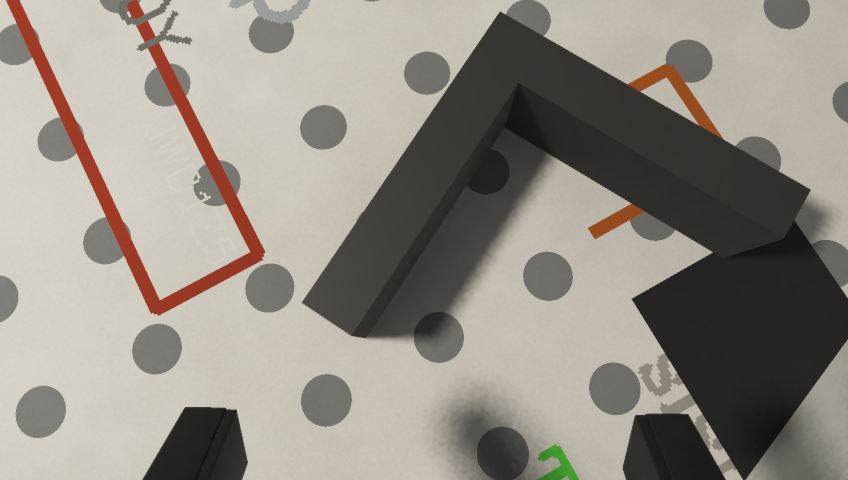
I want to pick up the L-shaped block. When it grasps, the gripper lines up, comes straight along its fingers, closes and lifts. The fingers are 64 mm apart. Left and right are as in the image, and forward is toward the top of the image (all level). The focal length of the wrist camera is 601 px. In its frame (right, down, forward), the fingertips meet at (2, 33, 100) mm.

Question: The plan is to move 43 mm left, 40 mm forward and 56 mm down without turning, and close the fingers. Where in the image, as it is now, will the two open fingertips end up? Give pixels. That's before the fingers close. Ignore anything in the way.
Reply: (159, 252) and (393, 254)

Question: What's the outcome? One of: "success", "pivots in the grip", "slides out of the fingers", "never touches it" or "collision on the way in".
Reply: collision on the way in
